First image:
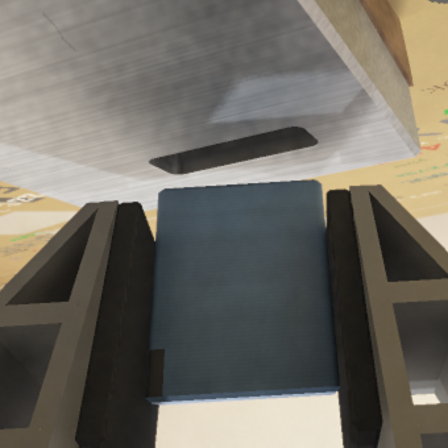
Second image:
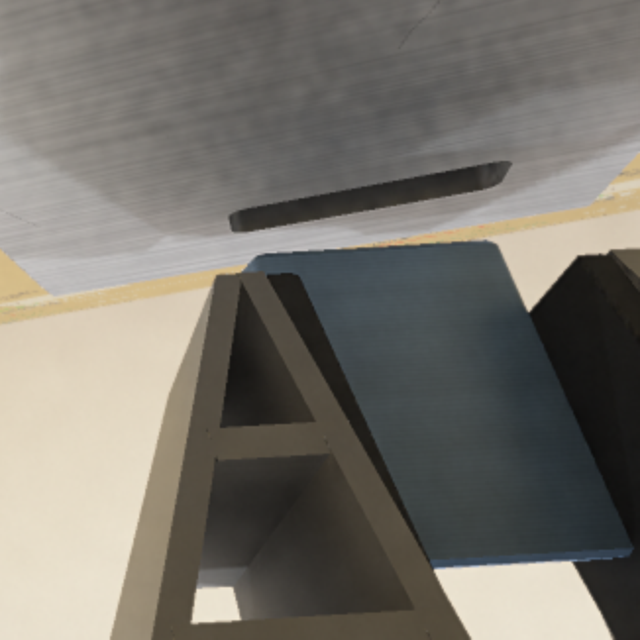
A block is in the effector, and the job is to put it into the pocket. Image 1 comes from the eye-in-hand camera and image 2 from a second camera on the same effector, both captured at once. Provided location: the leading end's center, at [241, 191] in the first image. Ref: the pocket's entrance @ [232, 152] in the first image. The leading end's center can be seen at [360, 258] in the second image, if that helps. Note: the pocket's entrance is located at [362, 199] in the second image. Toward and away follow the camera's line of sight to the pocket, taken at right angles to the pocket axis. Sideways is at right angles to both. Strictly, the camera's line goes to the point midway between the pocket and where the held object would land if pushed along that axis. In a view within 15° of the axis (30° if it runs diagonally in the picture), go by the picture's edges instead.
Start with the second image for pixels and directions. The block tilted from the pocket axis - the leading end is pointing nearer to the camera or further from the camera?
Further
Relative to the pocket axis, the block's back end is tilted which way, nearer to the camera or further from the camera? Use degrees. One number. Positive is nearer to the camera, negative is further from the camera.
3
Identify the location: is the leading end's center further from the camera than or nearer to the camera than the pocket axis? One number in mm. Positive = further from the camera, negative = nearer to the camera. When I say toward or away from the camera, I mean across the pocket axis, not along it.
3.8
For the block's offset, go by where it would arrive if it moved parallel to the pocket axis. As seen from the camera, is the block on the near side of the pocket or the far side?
far
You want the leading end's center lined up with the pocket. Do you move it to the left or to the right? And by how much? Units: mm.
Right, 1.5 mm
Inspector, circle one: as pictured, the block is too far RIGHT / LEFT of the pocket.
Left
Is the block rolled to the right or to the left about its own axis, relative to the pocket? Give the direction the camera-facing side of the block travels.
Right
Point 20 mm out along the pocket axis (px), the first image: [238, 346]
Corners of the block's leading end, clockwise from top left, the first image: [161, 188], [318, 179], [317, 194], [170, 203]
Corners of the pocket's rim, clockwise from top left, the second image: [227, 212], [516, 158], [498, 187], [232, 235]
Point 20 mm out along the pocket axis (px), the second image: [465, 489]
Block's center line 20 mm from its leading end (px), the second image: [464, 548]
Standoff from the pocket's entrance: 3.4 mm
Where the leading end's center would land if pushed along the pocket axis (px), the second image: [346, 216]
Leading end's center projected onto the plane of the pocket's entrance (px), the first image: [240, 163]
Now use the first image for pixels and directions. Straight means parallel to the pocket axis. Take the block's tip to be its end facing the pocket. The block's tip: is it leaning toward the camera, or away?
away
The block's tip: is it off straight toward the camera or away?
Away, by 3°.
